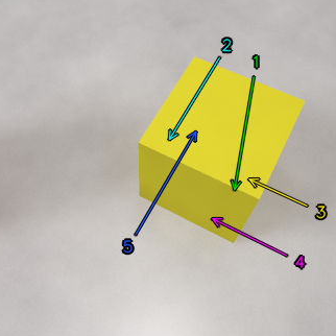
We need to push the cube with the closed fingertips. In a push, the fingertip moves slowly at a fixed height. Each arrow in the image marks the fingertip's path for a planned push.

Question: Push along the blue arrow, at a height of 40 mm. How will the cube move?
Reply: It slides, and turns clockwise by about 30° (seen from above).
